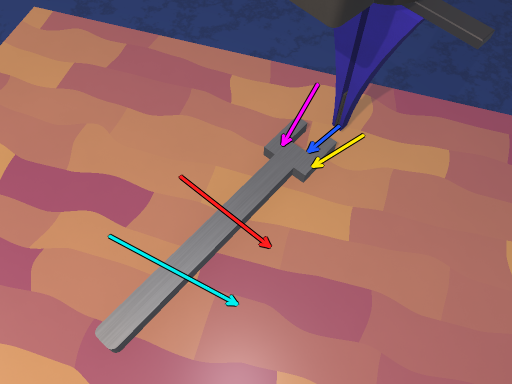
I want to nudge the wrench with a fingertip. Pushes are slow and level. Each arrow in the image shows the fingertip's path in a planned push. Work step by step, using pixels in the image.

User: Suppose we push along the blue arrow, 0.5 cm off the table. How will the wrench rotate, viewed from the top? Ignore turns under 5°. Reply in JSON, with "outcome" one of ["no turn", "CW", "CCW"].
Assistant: Center of mass: (234, 214)
Path: (339, 126) to (309, 151)
The line of the push goes through the center of mass.
That leaves almost no lever to turn it.
Answer: {"outcome": "no turn"}
